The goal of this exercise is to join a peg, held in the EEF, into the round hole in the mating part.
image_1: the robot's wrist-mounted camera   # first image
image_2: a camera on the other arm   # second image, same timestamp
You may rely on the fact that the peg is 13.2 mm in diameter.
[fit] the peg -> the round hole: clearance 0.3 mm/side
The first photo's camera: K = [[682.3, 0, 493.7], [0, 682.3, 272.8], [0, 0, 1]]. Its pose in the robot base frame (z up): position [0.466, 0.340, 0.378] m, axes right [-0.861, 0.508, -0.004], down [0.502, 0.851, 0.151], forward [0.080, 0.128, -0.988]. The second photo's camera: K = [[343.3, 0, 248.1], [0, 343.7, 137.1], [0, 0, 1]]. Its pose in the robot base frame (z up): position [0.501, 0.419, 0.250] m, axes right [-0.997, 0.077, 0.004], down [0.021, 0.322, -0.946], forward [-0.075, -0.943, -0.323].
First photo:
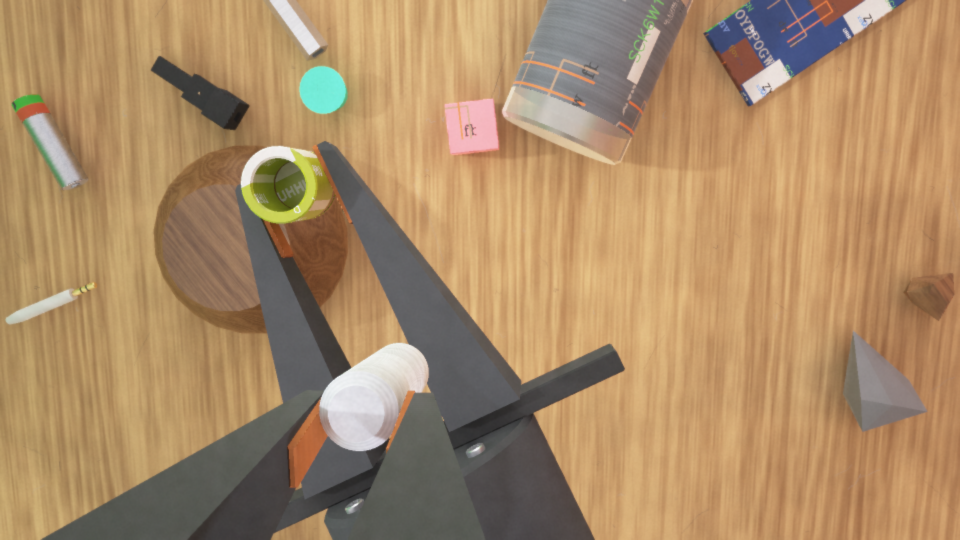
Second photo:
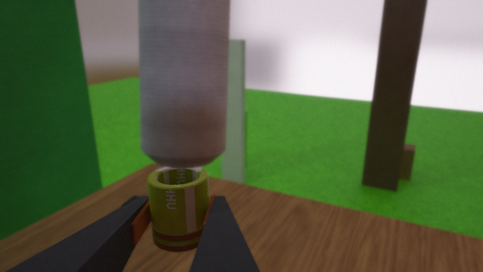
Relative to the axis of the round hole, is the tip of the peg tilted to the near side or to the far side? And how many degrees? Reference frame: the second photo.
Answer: Near side, 5.4°
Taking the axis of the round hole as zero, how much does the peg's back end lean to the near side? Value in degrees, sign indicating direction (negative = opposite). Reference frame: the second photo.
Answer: -5.4
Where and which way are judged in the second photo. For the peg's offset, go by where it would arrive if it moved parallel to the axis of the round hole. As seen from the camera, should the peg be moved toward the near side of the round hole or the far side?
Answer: far
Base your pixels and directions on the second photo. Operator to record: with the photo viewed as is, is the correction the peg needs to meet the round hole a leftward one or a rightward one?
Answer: Leftward
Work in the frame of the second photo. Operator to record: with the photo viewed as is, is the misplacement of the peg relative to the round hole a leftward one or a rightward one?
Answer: Rightward
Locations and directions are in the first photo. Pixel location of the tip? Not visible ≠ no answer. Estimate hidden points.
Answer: (400,371)
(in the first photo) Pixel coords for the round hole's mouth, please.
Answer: (278,185)
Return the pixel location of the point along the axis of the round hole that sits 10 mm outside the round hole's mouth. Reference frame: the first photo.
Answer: (265,185)
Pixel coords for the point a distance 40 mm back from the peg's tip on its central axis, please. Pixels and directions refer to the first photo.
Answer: (361,408)
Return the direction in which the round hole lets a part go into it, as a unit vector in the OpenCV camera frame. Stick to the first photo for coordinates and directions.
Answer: [0.02, -0.13, 0.99]
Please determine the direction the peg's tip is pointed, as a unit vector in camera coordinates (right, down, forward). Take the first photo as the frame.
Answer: [0.03, -0.01, 1.00]
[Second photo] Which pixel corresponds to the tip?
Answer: (184,160)
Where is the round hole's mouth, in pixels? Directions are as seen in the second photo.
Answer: (178,175)
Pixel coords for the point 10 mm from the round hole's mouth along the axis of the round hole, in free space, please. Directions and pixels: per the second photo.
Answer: (176,146)
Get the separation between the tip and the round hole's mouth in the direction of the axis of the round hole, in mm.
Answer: 25.6 mm
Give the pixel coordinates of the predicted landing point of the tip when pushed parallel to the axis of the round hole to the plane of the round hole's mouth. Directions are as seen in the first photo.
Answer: (415,344)
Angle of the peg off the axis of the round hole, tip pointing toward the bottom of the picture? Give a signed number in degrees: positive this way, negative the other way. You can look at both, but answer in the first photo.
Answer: 6.6
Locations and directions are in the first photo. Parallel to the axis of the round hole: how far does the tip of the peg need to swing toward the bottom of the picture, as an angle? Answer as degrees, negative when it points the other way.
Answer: -6.6
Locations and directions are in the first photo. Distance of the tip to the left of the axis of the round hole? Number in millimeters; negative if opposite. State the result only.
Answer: -34.7
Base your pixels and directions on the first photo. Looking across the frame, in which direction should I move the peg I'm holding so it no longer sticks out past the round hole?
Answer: To the left.
